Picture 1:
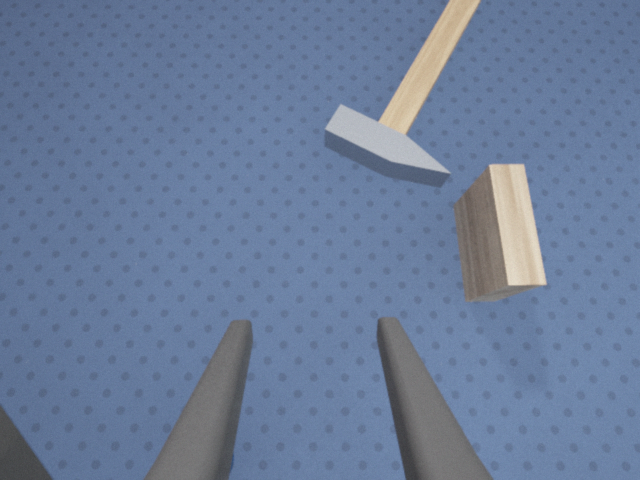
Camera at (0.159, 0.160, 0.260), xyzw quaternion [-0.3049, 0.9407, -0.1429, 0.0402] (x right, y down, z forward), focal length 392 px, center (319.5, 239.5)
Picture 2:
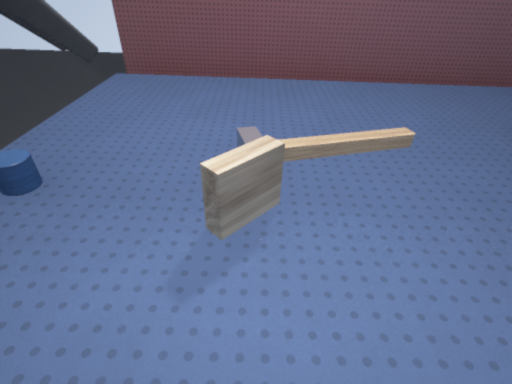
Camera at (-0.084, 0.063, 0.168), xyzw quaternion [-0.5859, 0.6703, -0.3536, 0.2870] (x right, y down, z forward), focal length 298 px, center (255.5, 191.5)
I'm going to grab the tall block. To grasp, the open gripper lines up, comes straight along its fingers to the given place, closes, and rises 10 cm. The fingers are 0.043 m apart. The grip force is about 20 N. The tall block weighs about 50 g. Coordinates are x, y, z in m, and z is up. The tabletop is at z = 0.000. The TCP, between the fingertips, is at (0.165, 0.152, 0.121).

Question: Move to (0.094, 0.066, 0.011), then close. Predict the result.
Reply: It's held firmly, and lifts cleanly.

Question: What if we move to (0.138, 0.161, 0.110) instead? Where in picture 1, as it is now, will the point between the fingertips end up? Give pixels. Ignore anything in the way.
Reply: (361, 398)

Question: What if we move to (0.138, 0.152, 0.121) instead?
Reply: (380, 378)

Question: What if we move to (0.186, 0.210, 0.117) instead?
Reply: (160, 438)

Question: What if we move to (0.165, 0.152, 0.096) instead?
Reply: (314, 334)

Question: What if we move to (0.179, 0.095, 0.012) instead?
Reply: (349, 257)

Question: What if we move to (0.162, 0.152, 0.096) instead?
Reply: (320, 338)

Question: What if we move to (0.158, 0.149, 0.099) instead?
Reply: (333, 336)
